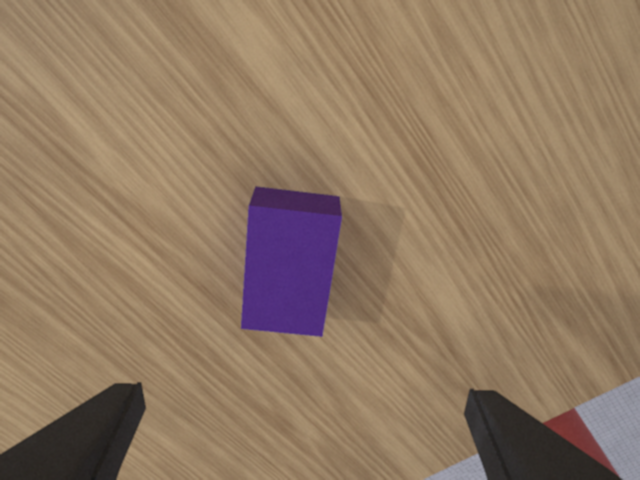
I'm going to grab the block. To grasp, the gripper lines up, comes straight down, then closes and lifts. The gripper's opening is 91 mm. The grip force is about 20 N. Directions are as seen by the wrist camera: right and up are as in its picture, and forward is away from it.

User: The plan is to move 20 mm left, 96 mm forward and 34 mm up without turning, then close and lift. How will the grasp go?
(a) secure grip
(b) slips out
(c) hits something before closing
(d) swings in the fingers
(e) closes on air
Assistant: a

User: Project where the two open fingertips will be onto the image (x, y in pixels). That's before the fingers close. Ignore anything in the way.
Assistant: (178, 259) and (363, 263)
